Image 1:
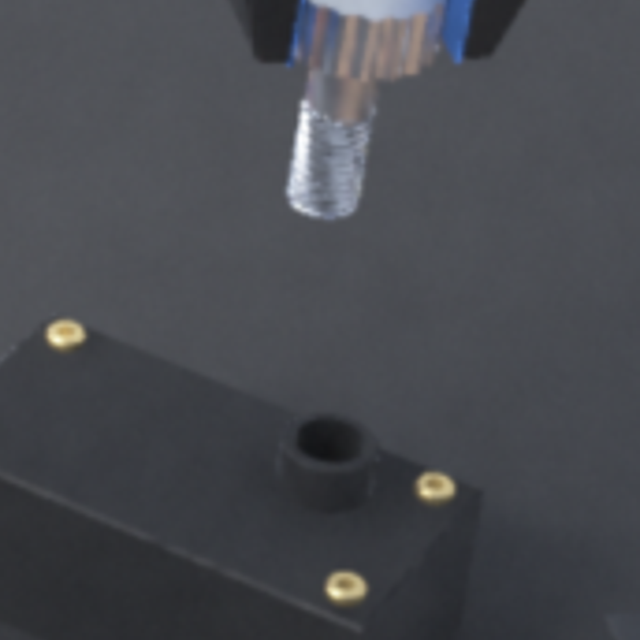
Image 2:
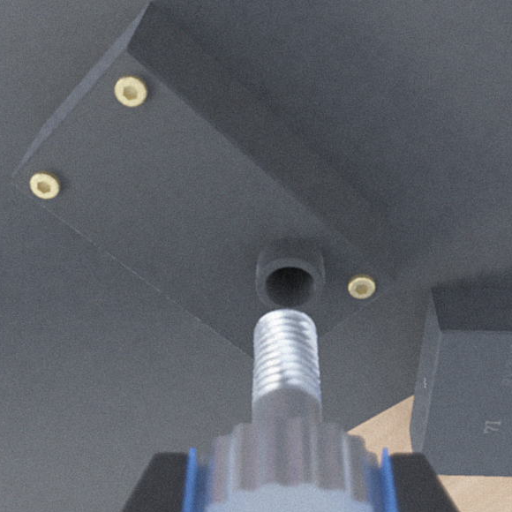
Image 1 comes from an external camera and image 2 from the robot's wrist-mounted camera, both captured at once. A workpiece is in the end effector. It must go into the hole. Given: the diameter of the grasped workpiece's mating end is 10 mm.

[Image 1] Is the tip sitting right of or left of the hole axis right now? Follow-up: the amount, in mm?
left, 5.8 mm
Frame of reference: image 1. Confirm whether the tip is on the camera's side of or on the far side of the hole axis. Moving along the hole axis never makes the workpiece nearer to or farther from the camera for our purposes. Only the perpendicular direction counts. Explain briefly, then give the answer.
Image 1: tip at [321, 200], hole at [329, 440]
Image 2: tip at [285, 330], hole at [290, 287]
Let g be the gap along the axis, d the offset away from image 1's camera, and s the offset to the right in image 1
s ≈ -5.8 mm
In image 1 it looks 33.3 mm out along the axis: 0.8 g + 0.6 d = 33.3
In image 2 it looks 6.9 mm out along the axis: 0.61 g - 0.75 d + 0.27 s = 6.9
Solving: g = 31.1 mm, d = 14.0 mm
Final answer: far side
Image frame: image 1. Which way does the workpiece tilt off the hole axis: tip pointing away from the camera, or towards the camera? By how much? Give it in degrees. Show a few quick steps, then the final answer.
If it were straight, the workpiece would be seen about 57° from end-on
It's seen about 56° from end-on
Its tail end leans 57 - 56 = 1° towards the camera, so its tip points away from the camera
Final answer: away, 1 degree
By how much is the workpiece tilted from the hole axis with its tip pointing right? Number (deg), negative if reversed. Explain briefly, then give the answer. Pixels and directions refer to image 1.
Tip at [321, 200]
30 mm back along its center line: [355, 19]
If it were straight, that would be at [346, 16]
The difference has a component of 9.2 px right
At about 7.38 px/mm, that's 9.2 / 7.38 = 1.2 mm
Its tail end leans asin(1.2 / 30) = 2° that way, so its tip points left
Final answer: -2
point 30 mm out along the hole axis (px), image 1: [354, 268]
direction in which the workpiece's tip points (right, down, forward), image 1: [-0.17, 0.79, 0.59]
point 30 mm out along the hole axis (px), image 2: [287, 393]
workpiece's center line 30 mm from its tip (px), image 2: [288, 490]
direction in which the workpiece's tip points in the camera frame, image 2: [0.00, -0.63, 0.78]
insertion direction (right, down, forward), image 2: [0.03, -0.60, 0.80]
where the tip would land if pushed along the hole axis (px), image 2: [288, 224]
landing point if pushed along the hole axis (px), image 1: [298, 378]
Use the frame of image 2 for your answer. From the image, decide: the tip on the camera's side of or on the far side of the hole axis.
camera's side
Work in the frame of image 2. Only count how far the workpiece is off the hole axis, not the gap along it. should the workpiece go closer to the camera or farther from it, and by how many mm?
farther from the camera, 15.1 mm
